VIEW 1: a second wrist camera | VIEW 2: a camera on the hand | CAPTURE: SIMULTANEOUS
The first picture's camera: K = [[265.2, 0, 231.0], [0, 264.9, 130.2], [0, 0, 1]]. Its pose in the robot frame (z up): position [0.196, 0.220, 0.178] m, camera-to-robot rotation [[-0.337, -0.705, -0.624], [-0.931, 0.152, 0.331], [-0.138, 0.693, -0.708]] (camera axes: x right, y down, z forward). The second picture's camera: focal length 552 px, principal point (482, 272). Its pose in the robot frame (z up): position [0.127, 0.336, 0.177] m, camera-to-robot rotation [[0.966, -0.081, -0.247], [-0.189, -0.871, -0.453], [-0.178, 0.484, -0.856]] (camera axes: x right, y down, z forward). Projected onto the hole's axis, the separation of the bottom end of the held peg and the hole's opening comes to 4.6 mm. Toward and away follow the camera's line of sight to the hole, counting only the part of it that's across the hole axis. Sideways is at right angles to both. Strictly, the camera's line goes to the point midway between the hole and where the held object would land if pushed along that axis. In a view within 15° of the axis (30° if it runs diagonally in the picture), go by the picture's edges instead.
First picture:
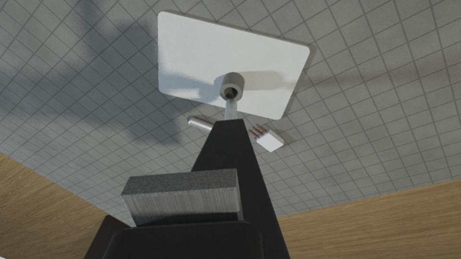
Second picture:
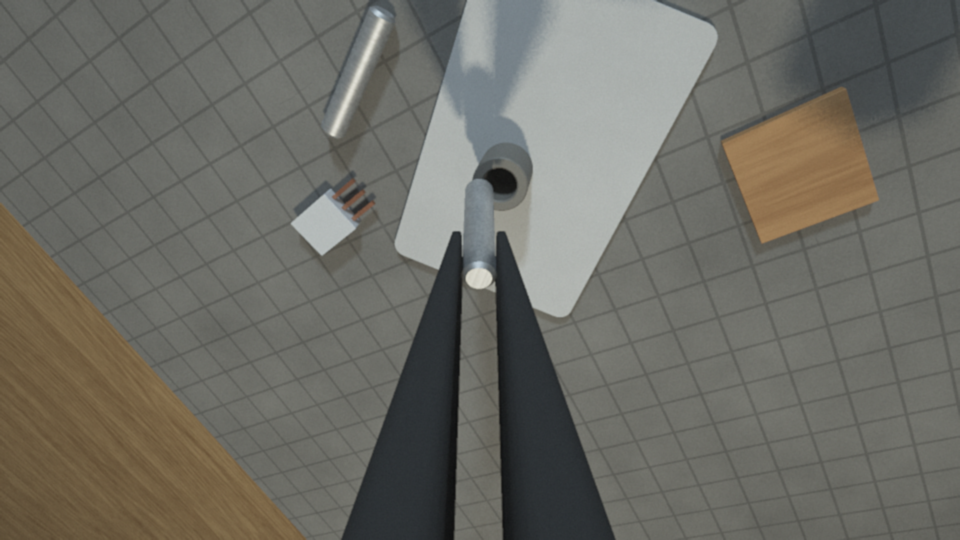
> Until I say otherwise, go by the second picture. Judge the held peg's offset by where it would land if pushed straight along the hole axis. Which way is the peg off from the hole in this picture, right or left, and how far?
Left, 5.0 mm
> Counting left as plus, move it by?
-5.0 mm
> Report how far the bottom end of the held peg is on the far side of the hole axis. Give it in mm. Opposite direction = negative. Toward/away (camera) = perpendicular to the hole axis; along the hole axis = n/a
2.4
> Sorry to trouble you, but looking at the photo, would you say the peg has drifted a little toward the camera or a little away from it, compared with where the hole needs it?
away
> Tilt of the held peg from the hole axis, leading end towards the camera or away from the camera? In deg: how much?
towards, 3°
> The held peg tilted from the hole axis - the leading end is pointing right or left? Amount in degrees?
left, 13°
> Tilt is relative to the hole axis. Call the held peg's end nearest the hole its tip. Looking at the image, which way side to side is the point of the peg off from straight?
Left
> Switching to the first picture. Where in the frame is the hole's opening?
(231, 93)
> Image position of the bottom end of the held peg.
(231, 103)
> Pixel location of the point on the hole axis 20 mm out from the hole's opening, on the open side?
(227, 110)
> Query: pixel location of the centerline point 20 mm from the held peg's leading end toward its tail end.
(230, 116)
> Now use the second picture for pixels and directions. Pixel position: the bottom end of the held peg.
(479, 189)
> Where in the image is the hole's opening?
(499, 185)
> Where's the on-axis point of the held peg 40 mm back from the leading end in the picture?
(478, 270)
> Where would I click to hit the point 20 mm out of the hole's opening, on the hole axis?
(488, 210)
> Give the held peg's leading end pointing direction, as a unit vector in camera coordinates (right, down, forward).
[0.00, -0.61, 0.79]
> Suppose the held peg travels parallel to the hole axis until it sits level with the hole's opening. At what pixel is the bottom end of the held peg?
(481, 184)
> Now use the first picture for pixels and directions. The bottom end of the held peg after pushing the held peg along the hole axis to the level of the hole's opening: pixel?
(232, 99)
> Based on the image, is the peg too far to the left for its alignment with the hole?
No
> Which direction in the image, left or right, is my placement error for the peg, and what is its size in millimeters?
Right, 2.0 mm
